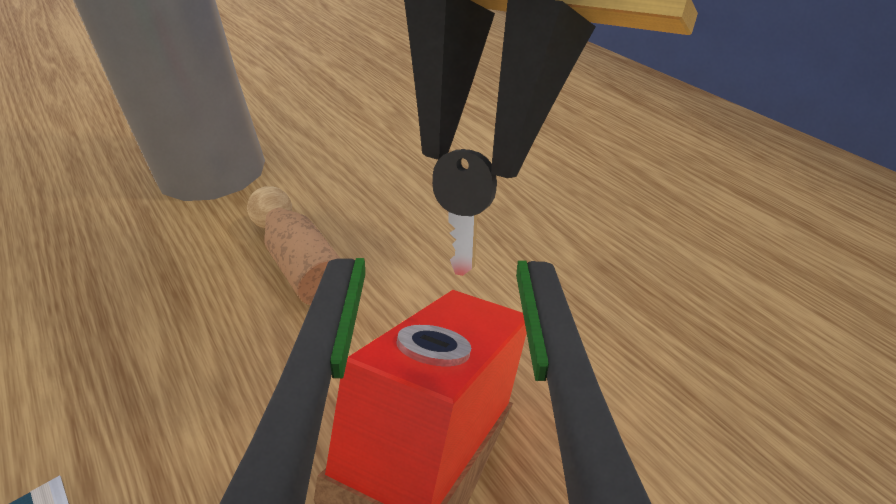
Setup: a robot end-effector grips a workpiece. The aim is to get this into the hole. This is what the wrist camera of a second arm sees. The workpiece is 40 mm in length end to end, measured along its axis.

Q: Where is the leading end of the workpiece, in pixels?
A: (460, 273)

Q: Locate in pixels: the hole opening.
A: (434, 341)

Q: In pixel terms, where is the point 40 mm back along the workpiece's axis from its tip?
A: (465, 151)

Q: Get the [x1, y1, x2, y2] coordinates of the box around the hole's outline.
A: [419, 334, 449, 347]

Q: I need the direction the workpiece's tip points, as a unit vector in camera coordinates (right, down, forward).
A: [-0.03, 0.93, 0.38]

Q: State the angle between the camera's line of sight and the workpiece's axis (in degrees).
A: 66.0°

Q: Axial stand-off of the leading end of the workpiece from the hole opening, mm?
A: 20.2 mm

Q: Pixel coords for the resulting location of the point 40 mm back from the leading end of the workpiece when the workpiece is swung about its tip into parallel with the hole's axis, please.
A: (486, 152)

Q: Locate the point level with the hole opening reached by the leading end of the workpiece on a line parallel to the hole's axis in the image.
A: (448, 329)

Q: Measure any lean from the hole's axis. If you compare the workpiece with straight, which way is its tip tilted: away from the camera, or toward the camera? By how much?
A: Away from the camera, 6.6 degrees

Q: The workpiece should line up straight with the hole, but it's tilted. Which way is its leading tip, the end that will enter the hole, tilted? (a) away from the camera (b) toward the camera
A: a

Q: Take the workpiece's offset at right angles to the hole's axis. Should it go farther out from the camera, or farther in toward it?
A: Farther in toward the camera, 11.3 mm.

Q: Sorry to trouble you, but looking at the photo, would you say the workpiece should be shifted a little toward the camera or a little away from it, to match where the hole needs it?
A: toward

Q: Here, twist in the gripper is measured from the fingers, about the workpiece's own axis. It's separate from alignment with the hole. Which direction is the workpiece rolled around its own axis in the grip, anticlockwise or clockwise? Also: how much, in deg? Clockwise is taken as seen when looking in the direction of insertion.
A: Anticlockwise, 5.4°
